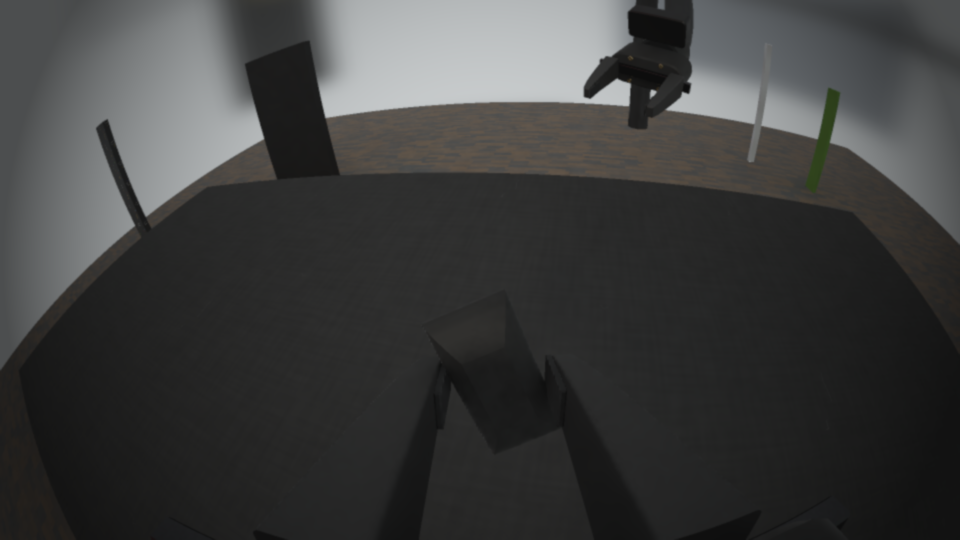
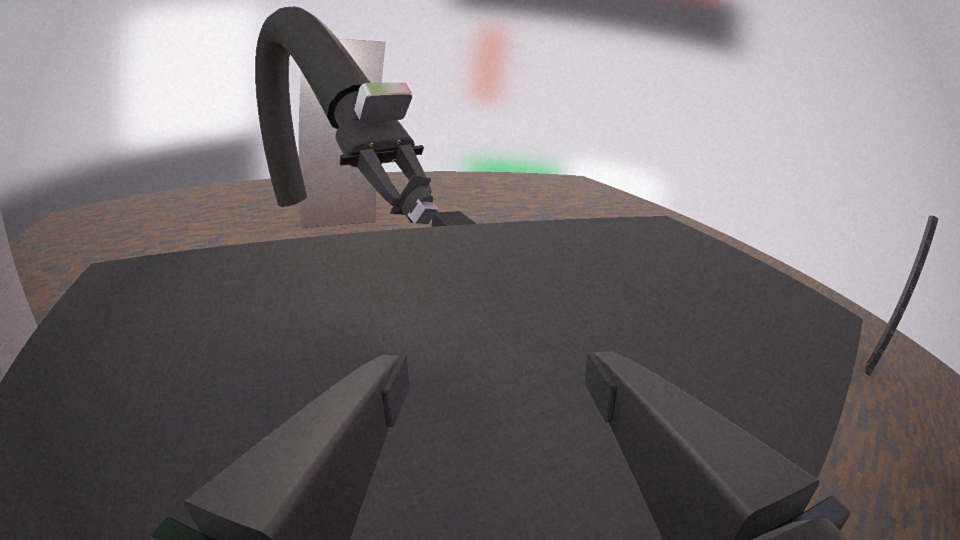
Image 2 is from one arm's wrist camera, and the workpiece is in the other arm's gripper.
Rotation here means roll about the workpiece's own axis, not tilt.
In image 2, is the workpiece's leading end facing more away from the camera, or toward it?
toward
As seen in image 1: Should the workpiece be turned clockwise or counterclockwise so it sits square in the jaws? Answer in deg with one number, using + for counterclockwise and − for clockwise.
-22.4
